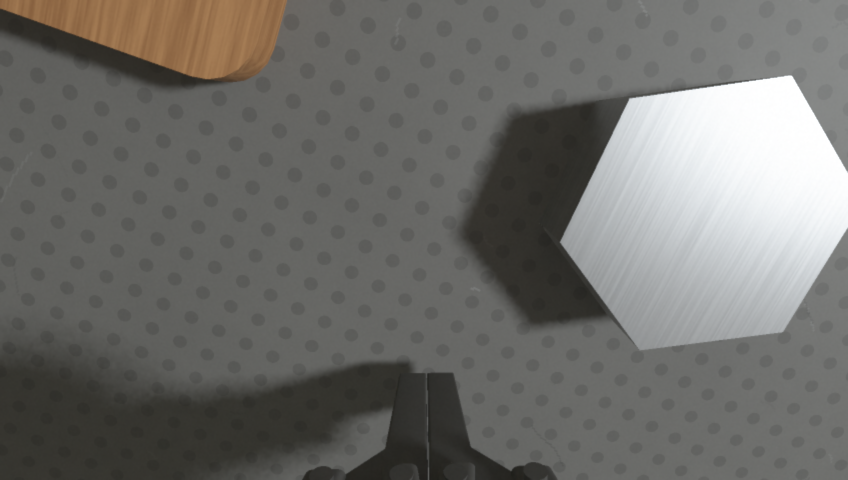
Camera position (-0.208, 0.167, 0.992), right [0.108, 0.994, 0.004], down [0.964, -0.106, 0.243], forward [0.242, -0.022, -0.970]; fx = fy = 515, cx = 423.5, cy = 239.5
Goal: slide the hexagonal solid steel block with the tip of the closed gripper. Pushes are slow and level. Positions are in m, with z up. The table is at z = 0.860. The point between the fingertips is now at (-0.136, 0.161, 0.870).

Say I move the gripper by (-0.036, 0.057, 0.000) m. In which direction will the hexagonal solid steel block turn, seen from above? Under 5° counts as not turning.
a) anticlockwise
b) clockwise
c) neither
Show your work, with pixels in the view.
The push goes from (426, 394) to (643, 238).
In the view, it goes mostly right.
The center of mass is at (686, 212).
The push's line passes through the center of mass.
Pushing right, through the center of mass, slides it with almost no turn.
Answer: c
